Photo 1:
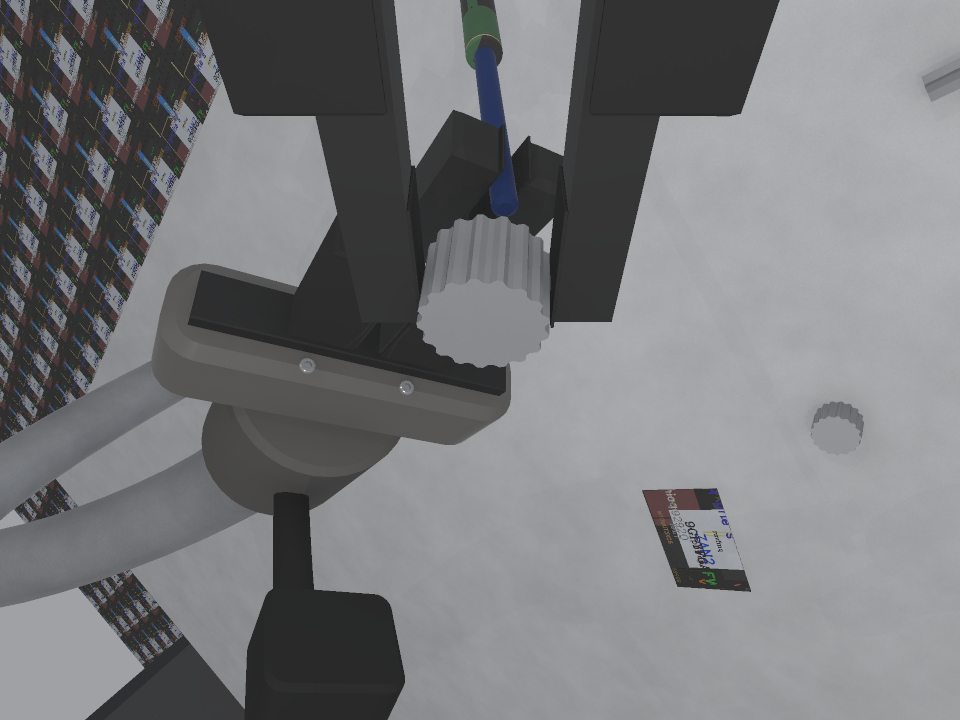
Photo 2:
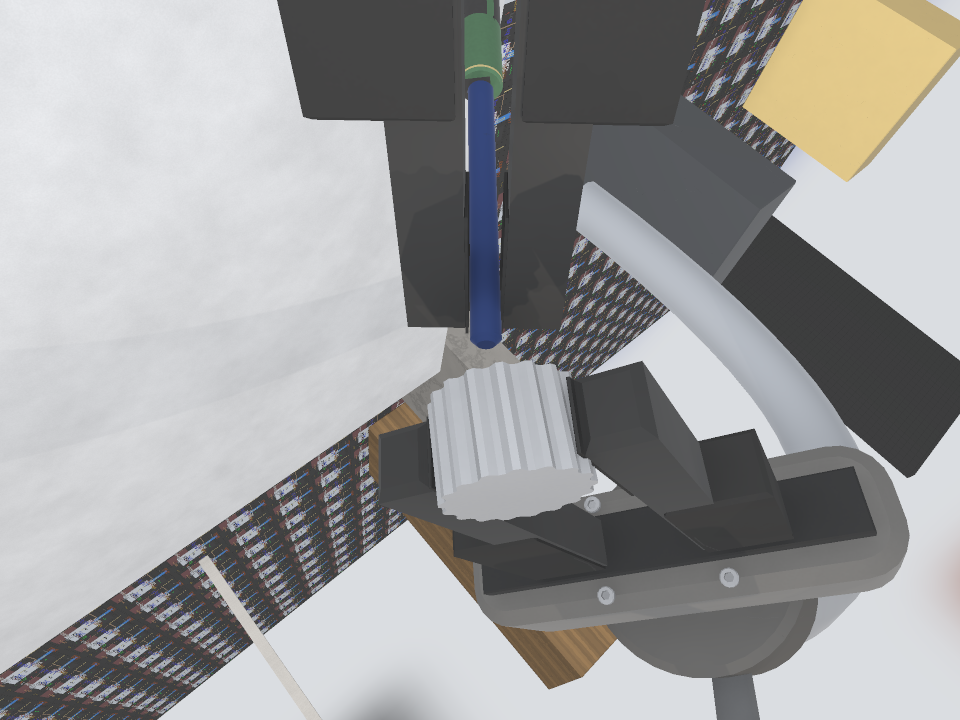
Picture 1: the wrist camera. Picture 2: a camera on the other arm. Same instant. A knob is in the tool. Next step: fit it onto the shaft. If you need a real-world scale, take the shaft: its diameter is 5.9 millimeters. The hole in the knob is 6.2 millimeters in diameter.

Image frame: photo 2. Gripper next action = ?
Tilt the knob's tail end 7° left and 3° farther from the camera, pivoting on its leading end. Shift the knob 2.5 mm left and 5.0 mm farther from the camera. Then push it straight on.
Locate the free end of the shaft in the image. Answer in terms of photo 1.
[505, 209]
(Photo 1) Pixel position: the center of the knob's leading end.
[488, 263]
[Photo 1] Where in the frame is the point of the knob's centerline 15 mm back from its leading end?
[483, 317]
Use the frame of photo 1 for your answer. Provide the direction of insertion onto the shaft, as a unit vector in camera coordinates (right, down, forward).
[-0.07, -0.78, 0.62]
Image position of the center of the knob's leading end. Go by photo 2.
[501, 397]
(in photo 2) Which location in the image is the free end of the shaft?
[486, 344]
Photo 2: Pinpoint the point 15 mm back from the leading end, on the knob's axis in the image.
[515, 482]
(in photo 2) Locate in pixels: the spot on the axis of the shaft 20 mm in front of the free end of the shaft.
[488, 448]
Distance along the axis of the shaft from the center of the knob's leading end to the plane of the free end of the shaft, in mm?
12.7 mm
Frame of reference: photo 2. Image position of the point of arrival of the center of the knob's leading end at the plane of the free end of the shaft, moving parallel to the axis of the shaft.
[499, 331]
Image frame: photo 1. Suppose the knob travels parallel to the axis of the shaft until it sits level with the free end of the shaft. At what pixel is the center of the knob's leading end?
[484, 222]
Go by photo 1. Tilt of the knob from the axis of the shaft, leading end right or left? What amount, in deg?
Right, 8°
